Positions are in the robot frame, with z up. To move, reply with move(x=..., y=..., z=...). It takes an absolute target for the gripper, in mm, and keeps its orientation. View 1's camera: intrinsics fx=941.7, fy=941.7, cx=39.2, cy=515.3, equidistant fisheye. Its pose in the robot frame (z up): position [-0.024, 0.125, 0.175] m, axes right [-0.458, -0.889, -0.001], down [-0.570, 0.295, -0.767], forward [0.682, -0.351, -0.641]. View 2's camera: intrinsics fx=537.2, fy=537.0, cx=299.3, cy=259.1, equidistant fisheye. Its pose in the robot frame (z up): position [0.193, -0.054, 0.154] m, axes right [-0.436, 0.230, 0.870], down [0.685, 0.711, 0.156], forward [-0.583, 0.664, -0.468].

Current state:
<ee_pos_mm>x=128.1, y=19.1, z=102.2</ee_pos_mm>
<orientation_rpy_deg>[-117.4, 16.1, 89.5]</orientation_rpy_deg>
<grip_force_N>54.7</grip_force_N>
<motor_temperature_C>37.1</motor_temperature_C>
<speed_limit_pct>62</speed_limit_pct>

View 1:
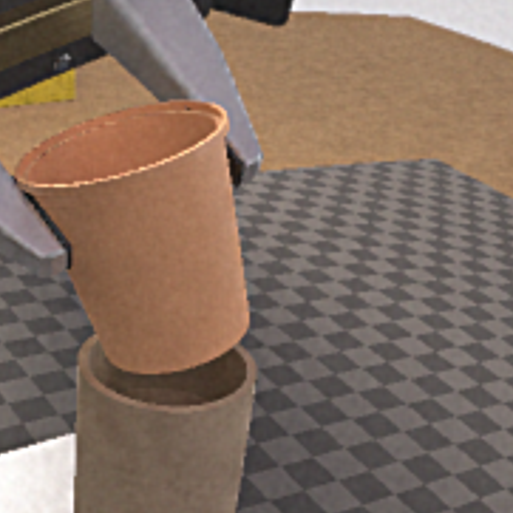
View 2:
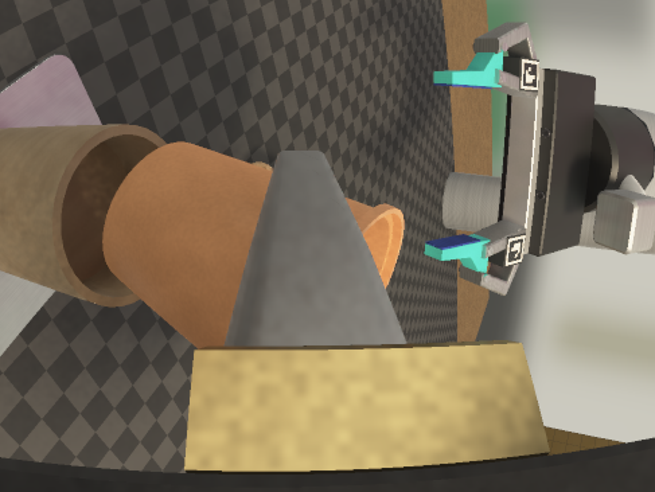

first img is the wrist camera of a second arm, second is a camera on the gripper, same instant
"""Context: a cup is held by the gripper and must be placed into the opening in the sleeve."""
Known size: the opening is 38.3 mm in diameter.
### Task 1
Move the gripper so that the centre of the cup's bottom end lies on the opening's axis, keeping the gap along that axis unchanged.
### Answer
move(x=130.5, y=19.2, z=102.2)
